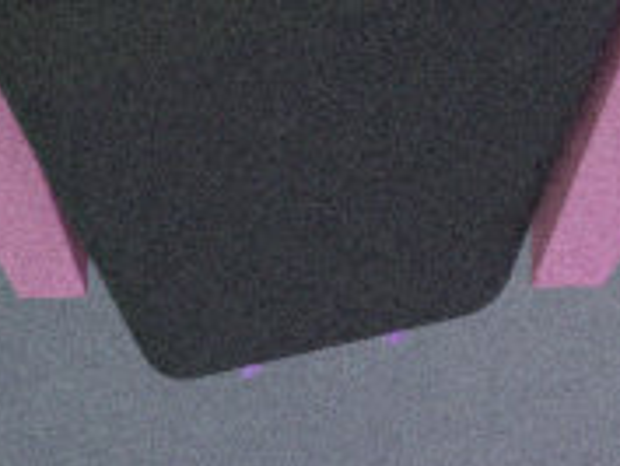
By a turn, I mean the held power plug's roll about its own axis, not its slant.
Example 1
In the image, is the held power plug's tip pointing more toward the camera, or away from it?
away
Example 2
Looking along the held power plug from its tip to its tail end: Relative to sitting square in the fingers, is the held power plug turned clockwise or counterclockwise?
clockwise
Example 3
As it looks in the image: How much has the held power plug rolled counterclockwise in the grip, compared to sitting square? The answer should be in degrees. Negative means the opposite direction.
10
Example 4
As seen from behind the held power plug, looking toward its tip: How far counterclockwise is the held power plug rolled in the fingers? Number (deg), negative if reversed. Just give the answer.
10
